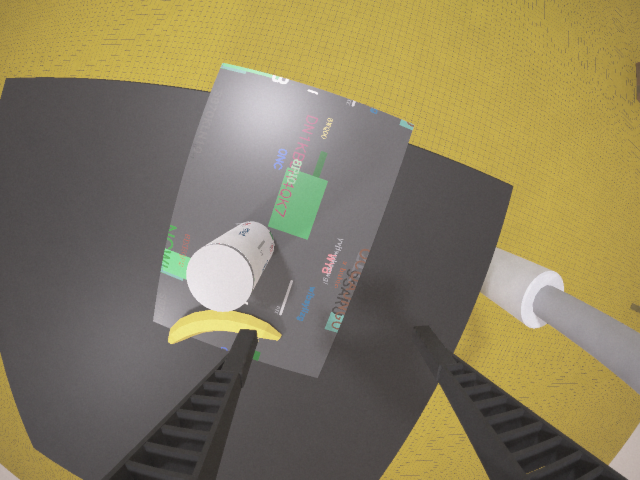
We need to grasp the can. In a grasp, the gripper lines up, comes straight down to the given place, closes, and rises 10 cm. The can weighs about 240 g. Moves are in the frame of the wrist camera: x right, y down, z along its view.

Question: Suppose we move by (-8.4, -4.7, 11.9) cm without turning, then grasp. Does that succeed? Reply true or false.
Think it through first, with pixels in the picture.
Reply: Open fingertips: (190, 235) and (269, 235)
Their height above the table: 9.7 cm
Way in: clear.
The fingers overlap it by 3.7 cm from their tips.
They only catch its edge, so the first finger pushes it aside.
Answer: false
